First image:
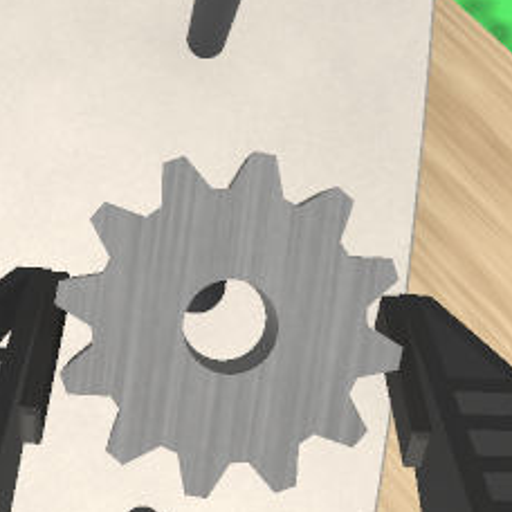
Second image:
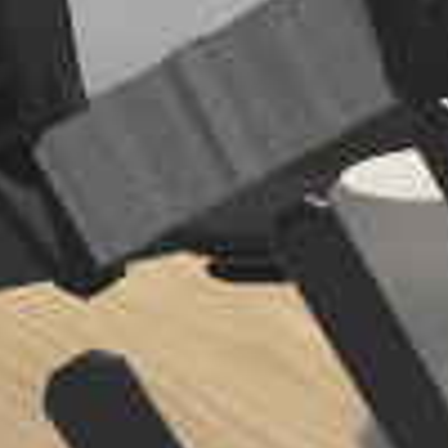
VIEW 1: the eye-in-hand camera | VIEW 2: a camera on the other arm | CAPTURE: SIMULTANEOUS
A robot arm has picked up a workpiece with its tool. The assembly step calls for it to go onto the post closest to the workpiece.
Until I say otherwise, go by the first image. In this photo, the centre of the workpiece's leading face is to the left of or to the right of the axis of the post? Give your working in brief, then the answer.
Leading end at [223, 317], post at [196, 282]
Gap along the axis ≈ 3.2 mm
Pushed straight on, it lands at [220, 316]
Its miss has a component of 24.4 px to the right
Scale that way ≈ 9.75 px/mm
Offset = 24.4 / 9.75 = 2.5 mm
Answer: right

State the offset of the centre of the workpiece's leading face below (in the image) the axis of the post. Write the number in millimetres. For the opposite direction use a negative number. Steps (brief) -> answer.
Leading end at [223, 317], post at [196, 282]
Gap along the axis ≈ 3.2 mm
Pushed straight on, it lands at [220, 316]
Its miss has a component of 34.2 px toward the bottom of the picture
Scale that way ≈ 9.76 px/mm
Offset = 34.2 / 9.76 = 3.5 mm
Answer: 3.5

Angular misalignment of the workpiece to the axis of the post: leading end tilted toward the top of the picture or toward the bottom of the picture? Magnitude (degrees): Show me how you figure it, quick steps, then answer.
Leading end at [223, 317]
10 mm back along its center line: [230, 326]
If it were straight, that would be at [233, 322]
The difference has a component of 4.3 px toward the bottom of the picture
At about 11.18 px/mm, that's 4.3 / 11.18 = 0.4 mm
Its back end leans asin(0.4 / 10) = 2° that way, so its leading end points toward the top of the picture
Answer: up, 2 degrees
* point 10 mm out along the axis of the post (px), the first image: [202, 282]
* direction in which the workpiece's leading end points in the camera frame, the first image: [0.01, 0.05, 1.00]
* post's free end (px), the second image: [289, 205]
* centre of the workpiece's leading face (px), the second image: [257, 179]
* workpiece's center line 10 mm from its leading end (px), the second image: [198, 72]
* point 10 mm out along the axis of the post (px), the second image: [226, 98]
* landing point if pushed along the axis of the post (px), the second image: [276, 211]

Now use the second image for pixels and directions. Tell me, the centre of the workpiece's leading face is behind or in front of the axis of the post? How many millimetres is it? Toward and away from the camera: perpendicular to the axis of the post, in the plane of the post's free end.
behind, 4.1 mm

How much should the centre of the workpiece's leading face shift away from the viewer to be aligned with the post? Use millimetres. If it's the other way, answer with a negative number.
-4.1

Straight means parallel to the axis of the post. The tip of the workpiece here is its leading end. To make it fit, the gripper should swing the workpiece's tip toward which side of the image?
Right

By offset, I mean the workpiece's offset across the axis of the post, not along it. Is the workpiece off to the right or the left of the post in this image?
The left
